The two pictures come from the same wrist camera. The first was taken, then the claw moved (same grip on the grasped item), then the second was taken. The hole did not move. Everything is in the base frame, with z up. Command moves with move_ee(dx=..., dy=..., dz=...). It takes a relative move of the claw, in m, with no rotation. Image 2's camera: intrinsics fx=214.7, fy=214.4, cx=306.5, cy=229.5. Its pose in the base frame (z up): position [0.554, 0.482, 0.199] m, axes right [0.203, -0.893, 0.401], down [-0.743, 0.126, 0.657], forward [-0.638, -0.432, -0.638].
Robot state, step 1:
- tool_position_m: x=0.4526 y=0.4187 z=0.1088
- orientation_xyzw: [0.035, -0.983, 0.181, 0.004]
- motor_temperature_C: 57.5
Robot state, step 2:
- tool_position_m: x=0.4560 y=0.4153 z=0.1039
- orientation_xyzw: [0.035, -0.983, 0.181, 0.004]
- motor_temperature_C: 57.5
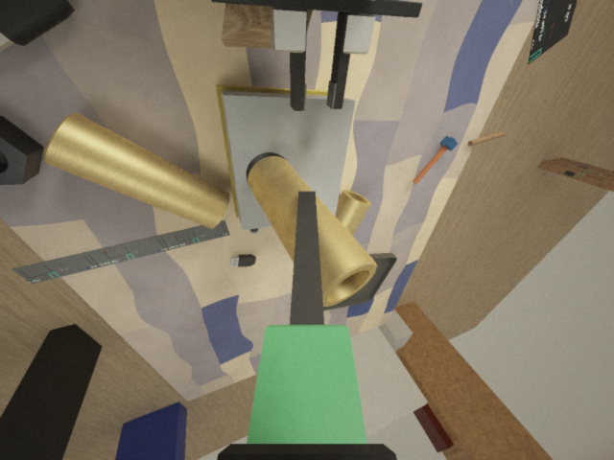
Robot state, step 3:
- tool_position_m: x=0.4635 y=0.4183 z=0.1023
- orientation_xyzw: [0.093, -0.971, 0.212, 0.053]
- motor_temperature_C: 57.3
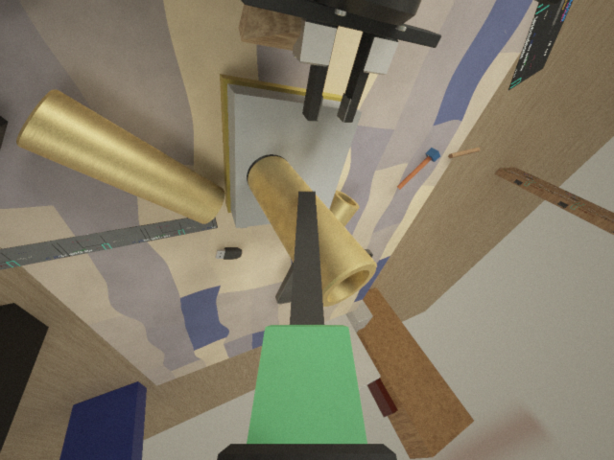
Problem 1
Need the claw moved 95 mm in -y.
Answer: move_ee(dx=0.0000, dy=-0.0950, dz=0.0000)
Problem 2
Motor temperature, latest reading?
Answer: 57.3 C
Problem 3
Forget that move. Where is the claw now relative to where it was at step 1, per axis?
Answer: x=0.0109 y=-0.0004 z=-0.0065
